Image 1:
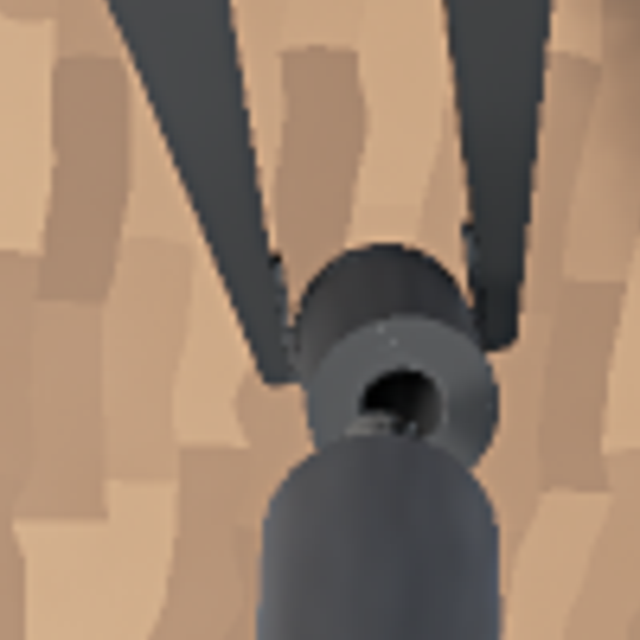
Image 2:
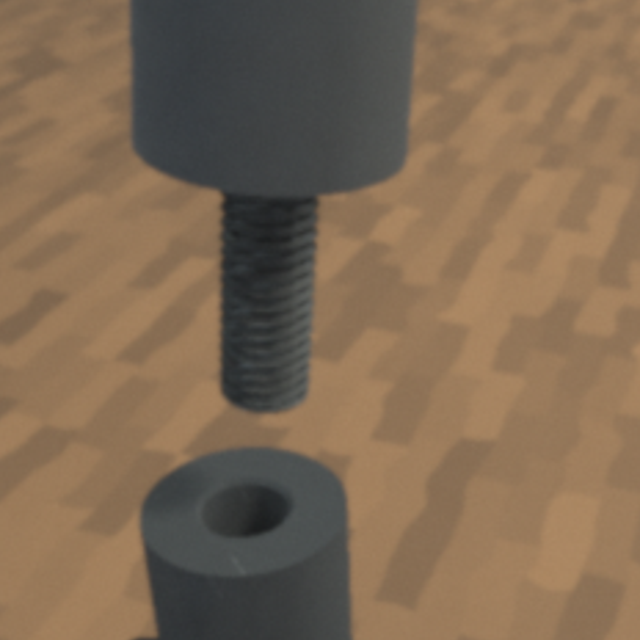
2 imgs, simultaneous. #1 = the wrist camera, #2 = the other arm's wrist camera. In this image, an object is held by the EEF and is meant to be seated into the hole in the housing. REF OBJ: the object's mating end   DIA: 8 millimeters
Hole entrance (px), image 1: (403, 409)
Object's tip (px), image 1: (381, 447)
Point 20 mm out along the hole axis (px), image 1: (421, 479)
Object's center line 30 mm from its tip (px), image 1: (379, 578)
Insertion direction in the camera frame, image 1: [0.01, -0.38, 0.92]
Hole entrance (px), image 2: (244, 506)
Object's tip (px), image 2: (264, 391)
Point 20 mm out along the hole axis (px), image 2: (227, 324)
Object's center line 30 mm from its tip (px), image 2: (274, 48)
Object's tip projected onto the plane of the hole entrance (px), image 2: (274, 519)
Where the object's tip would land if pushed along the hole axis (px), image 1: (370, 398)
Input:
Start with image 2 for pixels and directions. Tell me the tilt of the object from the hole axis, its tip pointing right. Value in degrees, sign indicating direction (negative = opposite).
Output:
-5.1
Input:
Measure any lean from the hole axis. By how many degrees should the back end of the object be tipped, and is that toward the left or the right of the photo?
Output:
5.1°, toward the left.
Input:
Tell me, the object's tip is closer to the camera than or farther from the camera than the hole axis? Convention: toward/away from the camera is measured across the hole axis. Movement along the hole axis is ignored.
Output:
Closer
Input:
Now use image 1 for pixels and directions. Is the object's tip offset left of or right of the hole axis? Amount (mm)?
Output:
Left, 3.0 mm
